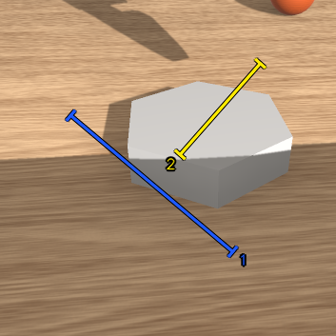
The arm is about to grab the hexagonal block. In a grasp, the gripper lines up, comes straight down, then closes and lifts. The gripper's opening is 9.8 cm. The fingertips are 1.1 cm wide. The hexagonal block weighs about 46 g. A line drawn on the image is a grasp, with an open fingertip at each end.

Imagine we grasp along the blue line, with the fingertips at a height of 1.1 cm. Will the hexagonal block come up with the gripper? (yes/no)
no
